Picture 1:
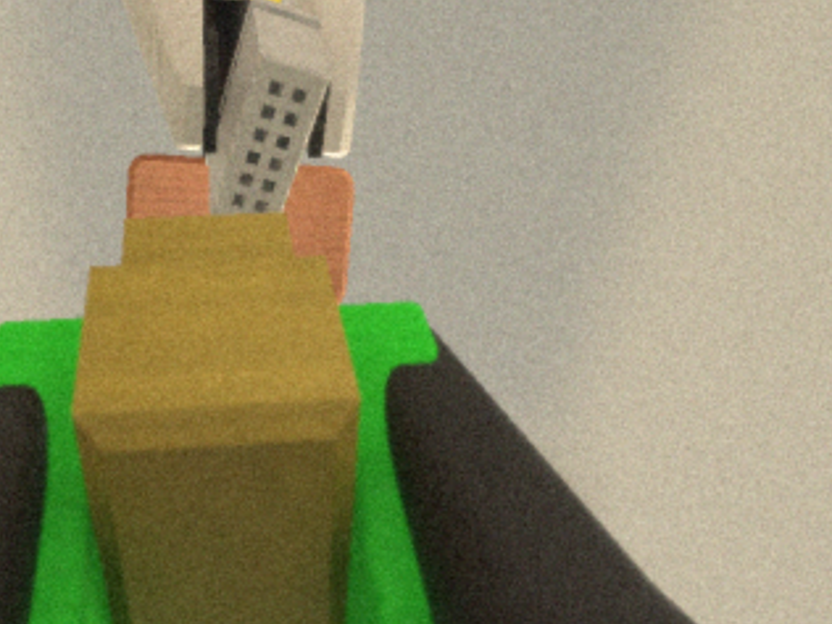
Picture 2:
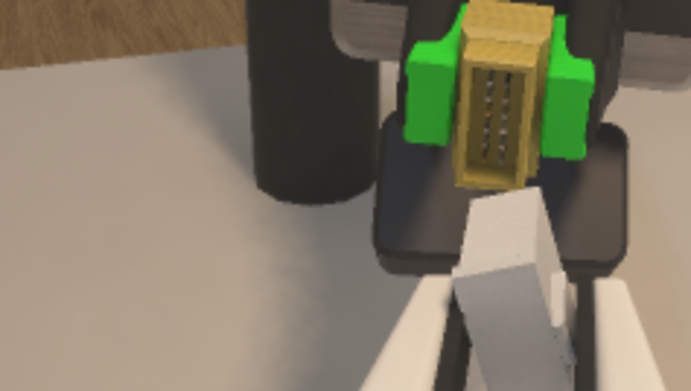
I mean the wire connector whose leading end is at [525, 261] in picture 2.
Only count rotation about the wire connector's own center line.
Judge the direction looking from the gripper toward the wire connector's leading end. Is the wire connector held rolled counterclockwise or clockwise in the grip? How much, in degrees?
14.5° counterclockwise
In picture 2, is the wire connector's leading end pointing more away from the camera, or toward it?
away
